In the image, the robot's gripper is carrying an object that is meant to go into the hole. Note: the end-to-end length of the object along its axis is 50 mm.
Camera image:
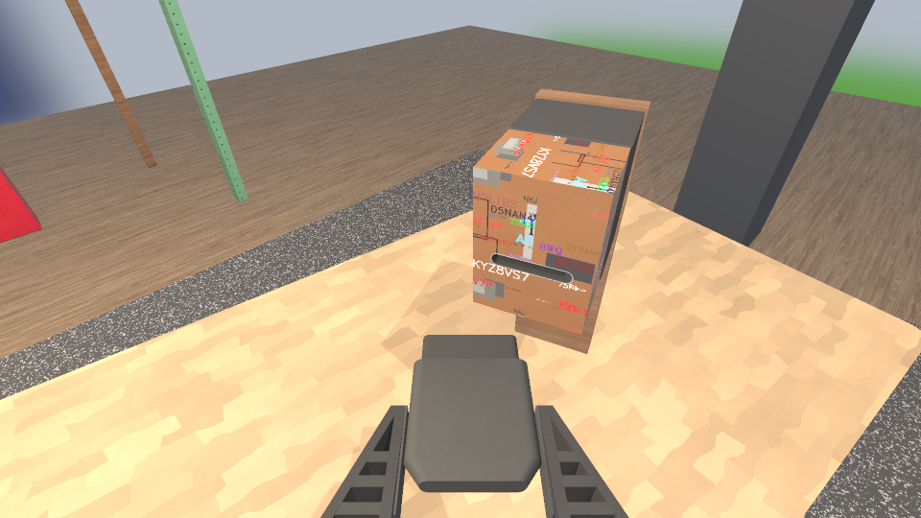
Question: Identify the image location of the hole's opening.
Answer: [530, 268]
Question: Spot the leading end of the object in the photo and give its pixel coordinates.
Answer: [469, 338]
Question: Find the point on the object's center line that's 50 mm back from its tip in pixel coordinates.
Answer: [473, 485]
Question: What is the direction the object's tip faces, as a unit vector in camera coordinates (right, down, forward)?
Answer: [0.00, -0.62, 0.79]
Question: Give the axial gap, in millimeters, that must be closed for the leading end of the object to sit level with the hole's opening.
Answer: 38 mm
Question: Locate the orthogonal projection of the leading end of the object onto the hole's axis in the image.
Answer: [495, 334]
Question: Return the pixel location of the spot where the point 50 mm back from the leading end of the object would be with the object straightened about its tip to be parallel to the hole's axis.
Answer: [394, 468]
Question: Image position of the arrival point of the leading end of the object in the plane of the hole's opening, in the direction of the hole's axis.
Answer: [507, 274]
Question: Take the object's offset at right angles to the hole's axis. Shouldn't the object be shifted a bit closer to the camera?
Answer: Yes
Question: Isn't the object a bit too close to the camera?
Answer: No
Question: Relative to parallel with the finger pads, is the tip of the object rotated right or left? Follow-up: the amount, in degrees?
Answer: 0 degrees
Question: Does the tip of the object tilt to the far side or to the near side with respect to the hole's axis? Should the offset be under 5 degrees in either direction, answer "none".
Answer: Far side
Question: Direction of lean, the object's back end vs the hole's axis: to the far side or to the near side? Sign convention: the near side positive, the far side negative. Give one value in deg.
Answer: 8
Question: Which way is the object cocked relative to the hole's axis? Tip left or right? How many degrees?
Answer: Left, 23 degrees
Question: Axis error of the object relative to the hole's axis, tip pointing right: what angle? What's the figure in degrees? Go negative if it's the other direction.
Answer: -23
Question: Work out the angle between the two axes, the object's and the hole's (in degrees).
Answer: 25 degrees
